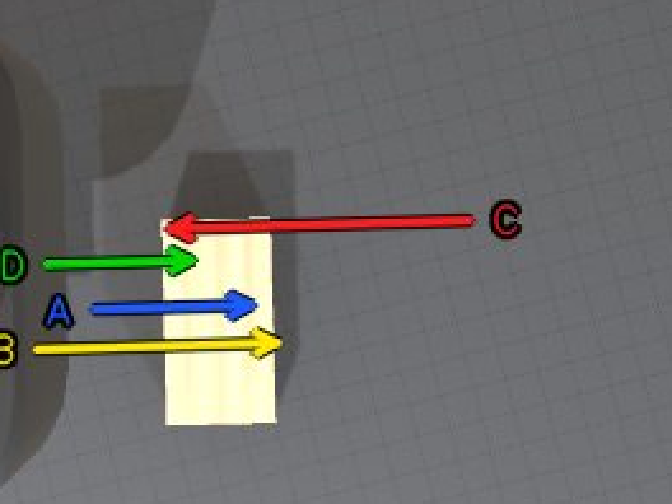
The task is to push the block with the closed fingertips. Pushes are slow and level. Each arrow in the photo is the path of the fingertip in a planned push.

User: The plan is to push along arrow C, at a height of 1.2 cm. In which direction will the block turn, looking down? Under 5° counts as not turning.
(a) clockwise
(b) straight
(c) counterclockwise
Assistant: c
